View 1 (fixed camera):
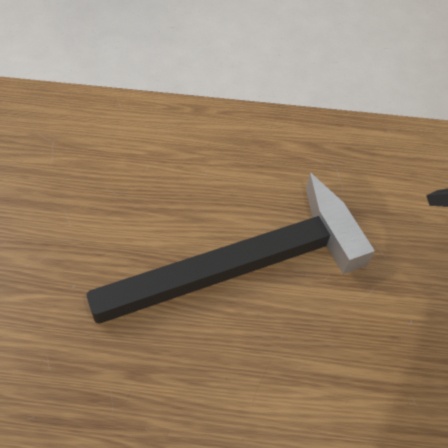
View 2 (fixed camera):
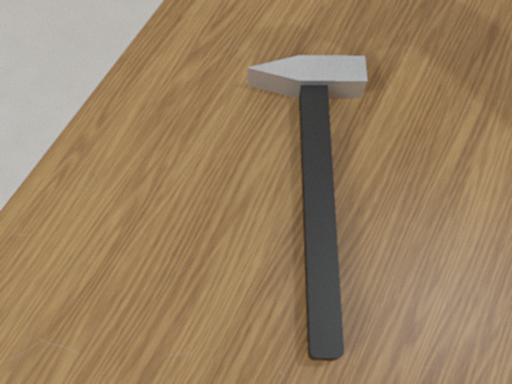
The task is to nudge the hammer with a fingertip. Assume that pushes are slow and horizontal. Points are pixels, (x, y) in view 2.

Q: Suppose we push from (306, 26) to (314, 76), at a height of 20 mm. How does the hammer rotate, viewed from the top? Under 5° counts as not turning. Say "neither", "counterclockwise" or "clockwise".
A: neither
